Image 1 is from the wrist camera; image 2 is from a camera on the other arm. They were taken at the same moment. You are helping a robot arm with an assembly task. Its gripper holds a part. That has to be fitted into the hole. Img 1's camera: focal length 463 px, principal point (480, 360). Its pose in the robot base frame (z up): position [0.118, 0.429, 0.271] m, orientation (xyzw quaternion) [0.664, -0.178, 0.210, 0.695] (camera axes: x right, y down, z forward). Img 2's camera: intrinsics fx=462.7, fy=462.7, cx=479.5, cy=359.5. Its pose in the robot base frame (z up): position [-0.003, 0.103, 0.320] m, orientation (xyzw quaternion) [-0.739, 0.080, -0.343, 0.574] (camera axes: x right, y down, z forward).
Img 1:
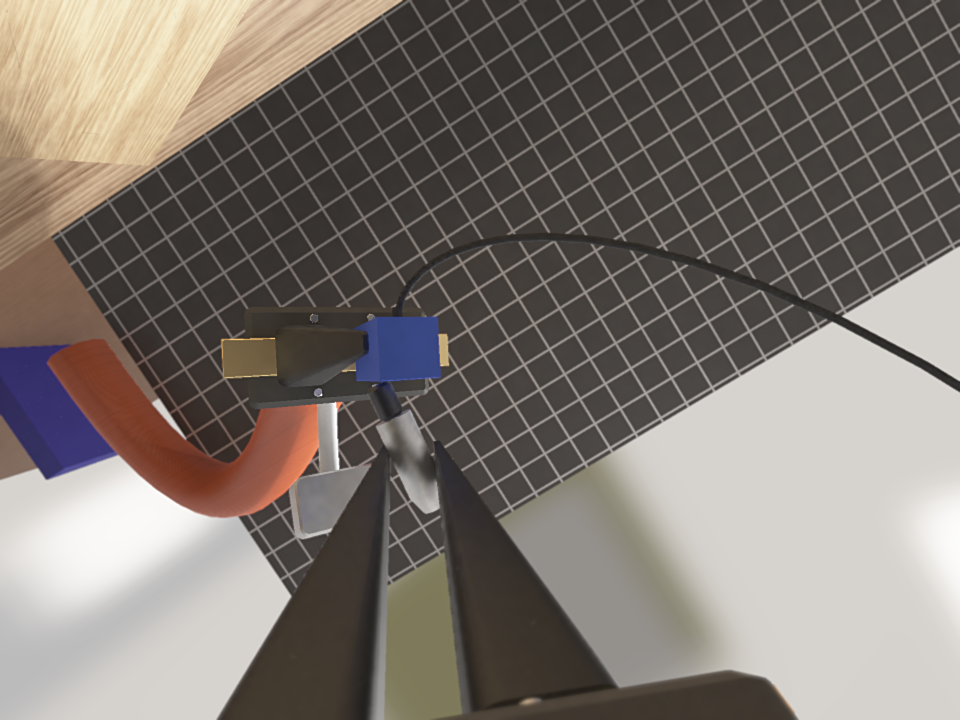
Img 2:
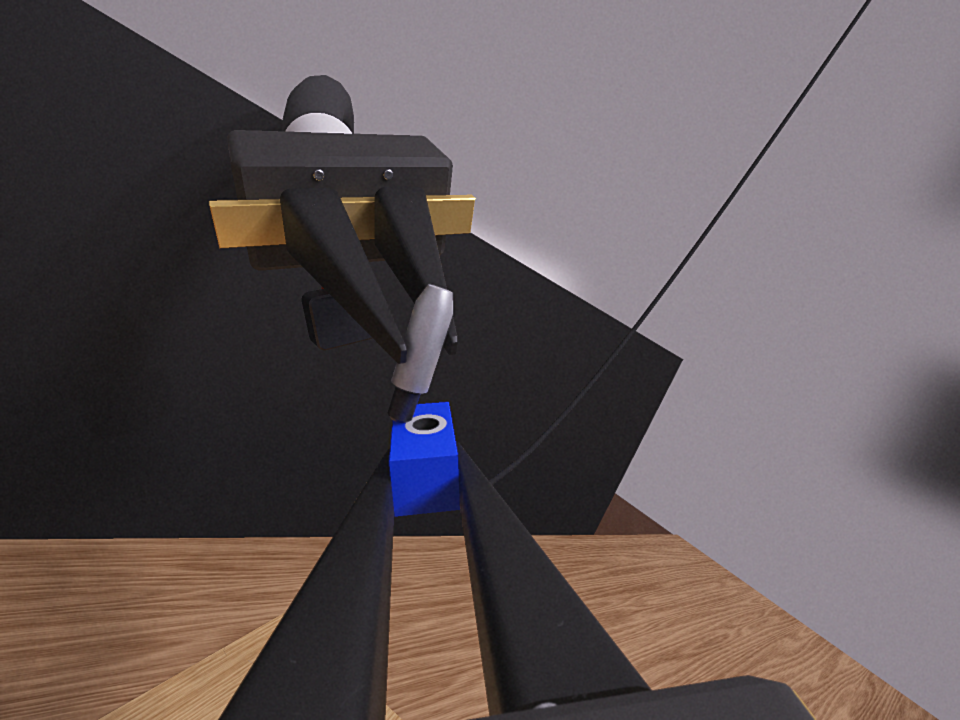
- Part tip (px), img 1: (377, 384)
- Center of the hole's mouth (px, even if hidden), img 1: (400, 379)
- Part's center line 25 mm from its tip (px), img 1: (405, 443)
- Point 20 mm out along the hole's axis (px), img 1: (403, 429)
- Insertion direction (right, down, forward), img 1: [-0.06, -1.00, 0.01]
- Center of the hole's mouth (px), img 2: (426, 424)
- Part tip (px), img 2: (398, 419)
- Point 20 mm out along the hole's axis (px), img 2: (422, 375)
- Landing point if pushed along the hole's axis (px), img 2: (399, 422)
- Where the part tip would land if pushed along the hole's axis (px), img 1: (377, 380)
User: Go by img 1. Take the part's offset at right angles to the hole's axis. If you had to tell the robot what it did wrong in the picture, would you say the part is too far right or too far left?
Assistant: I'd say it's too far left.
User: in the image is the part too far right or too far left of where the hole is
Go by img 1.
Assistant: too far left
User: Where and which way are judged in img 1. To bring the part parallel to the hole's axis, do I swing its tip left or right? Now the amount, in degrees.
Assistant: 22° right
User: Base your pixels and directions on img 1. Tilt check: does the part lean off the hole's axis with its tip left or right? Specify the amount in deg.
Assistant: 22° left
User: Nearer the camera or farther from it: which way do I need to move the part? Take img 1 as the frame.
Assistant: Farther from it.
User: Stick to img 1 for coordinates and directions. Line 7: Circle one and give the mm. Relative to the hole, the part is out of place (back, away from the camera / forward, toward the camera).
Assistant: Forward, toward the camera, 6 mm
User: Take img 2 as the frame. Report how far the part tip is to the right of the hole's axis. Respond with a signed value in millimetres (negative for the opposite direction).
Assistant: -10
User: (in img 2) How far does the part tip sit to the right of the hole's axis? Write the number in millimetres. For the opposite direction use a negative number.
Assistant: -10
